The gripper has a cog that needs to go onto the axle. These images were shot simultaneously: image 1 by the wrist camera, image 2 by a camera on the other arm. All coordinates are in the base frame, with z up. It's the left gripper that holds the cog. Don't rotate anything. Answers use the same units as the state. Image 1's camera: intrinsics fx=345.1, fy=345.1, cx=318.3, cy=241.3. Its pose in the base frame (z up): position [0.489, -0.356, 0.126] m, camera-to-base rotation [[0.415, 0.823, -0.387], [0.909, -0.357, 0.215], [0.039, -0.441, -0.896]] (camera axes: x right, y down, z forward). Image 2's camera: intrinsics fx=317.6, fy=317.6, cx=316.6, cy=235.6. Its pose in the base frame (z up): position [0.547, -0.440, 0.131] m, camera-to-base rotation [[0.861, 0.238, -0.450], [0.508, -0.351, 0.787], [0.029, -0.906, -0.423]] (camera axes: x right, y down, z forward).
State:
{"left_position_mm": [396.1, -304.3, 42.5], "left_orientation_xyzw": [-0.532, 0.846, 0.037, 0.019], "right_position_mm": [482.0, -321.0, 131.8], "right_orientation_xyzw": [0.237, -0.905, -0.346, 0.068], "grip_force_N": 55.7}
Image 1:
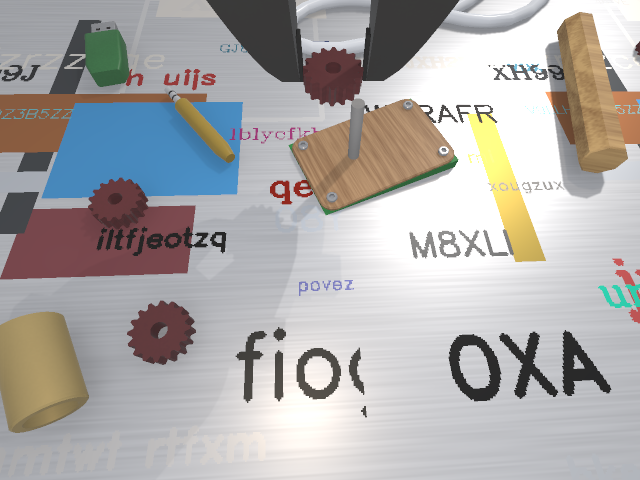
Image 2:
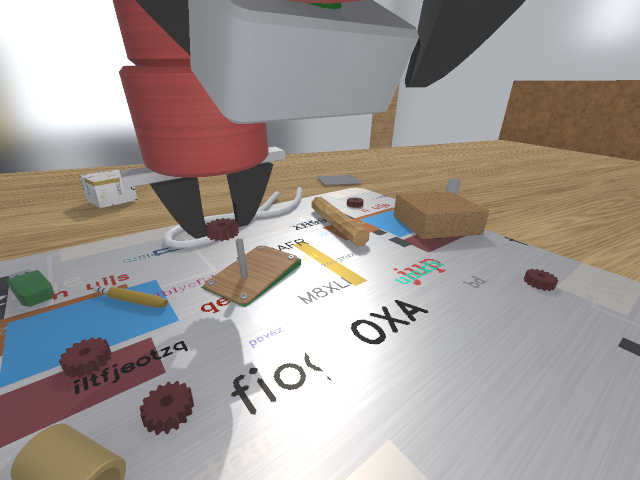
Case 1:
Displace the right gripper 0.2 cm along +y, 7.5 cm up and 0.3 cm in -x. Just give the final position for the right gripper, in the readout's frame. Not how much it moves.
[479.0, -319.0, 206.8]
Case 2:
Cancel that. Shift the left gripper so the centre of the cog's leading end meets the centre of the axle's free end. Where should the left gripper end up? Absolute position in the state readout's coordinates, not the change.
[401.8, -295.8, 36.1]
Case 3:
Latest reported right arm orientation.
[0.237, -0.905, -0.346, 0.068]
